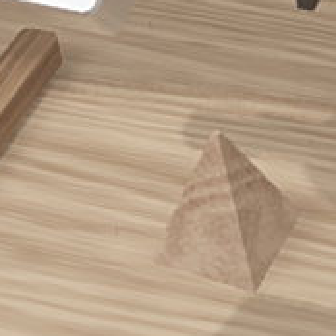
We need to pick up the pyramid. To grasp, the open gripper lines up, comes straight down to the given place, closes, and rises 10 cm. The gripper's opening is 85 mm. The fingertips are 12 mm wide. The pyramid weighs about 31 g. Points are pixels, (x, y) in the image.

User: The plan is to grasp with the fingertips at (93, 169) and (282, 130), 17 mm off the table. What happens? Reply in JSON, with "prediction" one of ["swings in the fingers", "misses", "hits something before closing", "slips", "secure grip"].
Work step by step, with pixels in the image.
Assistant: Way in: clear.
Between the pads: nothing. They close 9 mm to the side of it.
Answer: {"prediction": "misses"}
